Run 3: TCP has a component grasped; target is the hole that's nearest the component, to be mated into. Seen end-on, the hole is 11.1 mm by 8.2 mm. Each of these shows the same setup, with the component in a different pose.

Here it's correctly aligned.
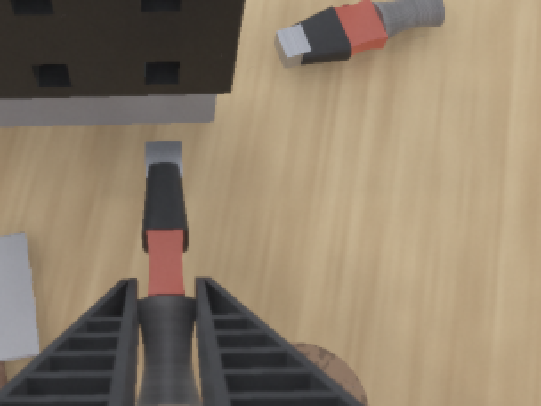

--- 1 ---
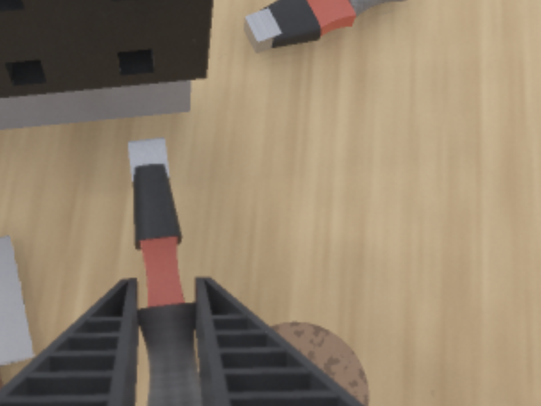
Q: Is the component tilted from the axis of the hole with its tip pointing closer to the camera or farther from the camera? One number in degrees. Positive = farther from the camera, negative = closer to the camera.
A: -10
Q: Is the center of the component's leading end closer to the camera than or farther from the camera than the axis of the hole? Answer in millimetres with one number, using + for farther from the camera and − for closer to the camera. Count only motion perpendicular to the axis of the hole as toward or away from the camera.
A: -4.6
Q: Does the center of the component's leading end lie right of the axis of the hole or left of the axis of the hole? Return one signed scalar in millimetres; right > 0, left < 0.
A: +0.4

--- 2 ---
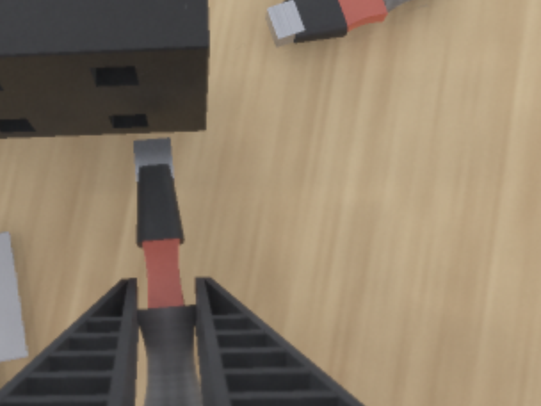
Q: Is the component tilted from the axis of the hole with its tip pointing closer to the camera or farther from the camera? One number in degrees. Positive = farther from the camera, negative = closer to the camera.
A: -2
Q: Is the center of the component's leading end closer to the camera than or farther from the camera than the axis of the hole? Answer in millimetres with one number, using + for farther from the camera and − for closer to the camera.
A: -2.3
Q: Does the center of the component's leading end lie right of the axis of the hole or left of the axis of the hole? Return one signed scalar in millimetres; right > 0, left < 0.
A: +4.9

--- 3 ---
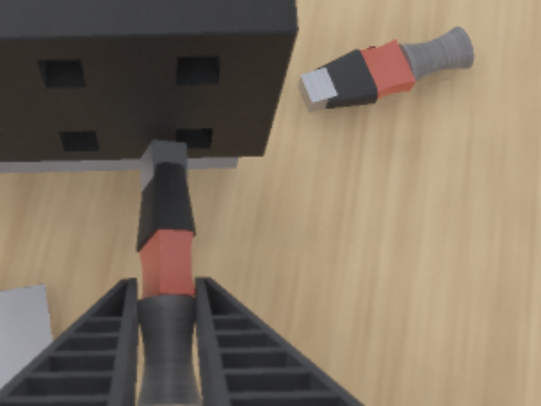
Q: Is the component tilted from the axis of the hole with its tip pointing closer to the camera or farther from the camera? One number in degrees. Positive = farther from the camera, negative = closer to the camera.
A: 0
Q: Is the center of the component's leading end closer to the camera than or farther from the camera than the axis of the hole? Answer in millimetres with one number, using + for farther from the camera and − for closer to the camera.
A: +1.0
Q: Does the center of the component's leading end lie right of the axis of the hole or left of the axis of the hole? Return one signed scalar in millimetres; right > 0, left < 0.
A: -7.0

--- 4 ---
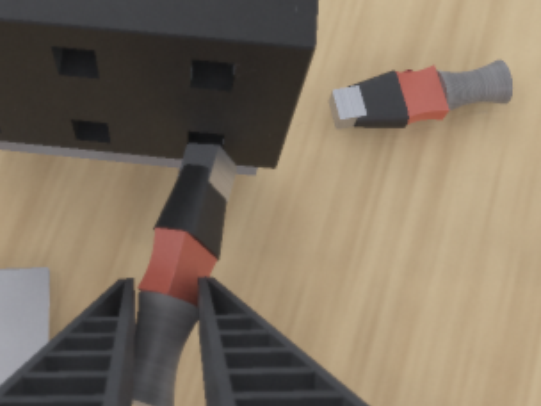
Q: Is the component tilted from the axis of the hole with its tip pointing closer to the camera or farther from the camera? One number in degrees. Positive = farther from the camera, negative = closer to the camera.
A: -1
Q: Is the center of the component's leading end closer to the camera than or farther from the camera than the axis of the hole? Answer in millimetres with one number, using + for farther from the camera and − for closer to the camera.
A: +1.9
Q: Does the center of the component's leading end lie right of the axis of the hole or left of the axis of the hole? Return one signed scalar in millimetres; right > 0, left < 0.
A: +1.9
